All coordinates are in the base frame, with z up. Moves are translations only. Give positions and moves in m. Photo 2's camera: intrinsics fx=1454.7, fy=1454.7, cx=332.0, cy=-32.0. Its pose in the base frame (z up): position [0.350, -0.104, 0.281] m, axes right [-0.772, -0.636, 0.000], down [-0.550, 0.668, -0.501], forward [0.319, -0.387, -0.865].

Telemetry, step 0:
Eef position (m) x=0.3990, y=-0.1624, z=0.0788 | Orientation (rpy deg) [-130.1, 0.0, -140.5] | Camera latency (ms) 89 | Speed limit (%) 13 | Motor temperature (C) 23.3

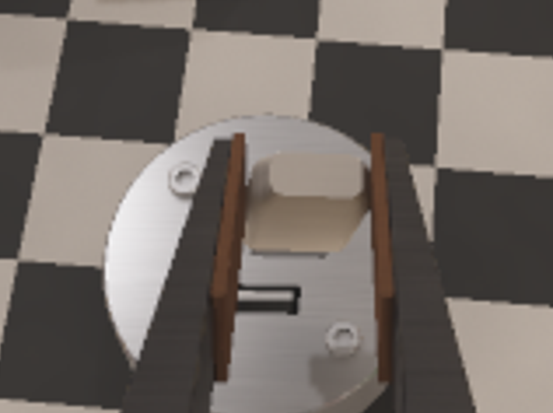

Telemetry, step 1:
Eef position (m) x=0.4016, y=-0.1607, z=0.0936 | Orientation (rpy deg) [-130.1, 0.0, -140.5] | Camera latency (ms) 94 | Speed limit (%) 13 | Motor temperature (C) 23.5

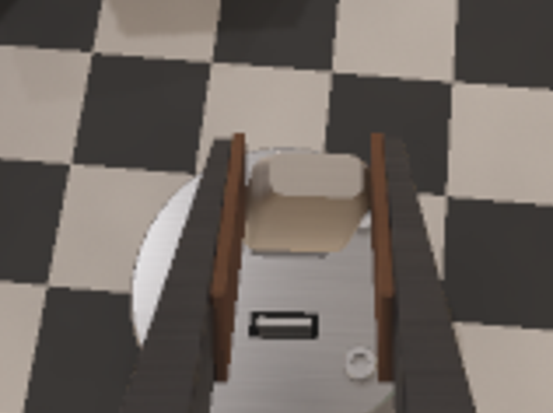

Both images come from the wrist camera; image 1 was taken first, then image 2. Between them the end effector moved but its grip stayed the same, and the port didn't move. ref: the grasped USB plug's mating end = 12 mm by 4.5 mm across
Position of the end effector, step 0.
x=0.3990, y=-0.1624, z=0.0788
